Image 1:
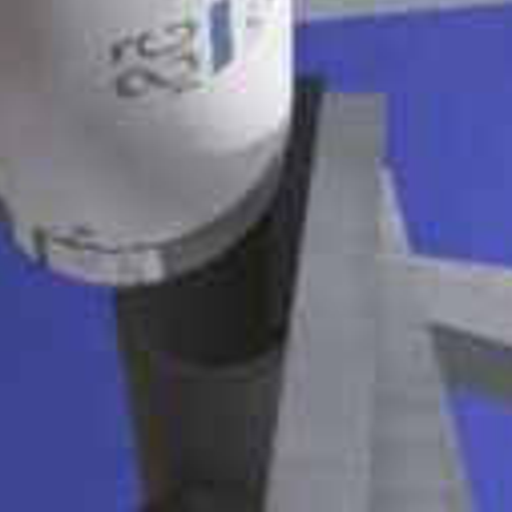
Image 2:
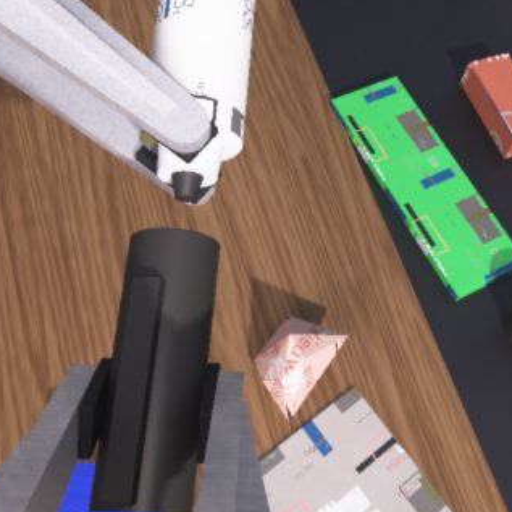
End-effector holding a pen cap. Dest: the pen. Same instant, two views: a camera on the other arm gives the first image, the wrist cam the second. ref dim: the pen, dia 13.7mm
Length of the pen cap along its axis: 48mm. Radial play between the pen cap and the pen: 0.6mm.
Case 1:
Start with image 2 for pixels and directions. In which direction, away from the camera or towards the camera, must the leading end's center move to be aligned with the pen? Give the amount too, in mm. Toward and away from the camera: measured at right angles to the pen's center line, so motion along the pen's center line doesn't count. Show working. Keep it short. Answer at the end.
Image 2: leading end at (175, 241), pen at (184, 198)
Image 1: leading end at (222, 274), pen at (147, 210)
Let g be the gap along the axis, d the offset away from image 2's camera, and s the offset to the right in image 2
s ≈ -0.8 mm
In image 2 it looks 8.4 mm out along the axis: 0.94 g + 0.34 d = 8.4
In image 1 it looks 5.1 mm across the axis (right is positive): -0.99 d + 0.14 s = 5.1
Solving: g = 10.8 mm, d = -5.3 mm
Final answer: away, 5.3 mm
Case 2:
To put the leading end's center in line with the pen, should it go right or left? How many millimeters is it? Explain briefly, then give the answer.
Leading end at (175, 241), pen at (184, 198)
Gap along the axis ≈ 10.8 mm
Pushed straight on, it lands at (181, 189)
Its miss has a component of 4.2 px left
Scale that way ≈ 4.99 px/mm
Offset = 4.2 / 4.99 = 0.8 mm
Final answer: right, 0.8 mm
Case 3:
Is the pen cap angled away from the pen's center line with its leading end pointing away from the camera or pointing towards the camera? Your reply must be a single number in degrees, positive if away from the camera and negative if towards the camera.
0
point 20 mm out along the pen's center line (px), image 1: (160, 313)
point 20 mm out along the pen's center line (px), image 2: (173, 295)
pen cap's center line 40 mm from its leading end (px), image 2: (147, 463)
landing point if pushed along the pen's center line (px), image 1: (218, 216)
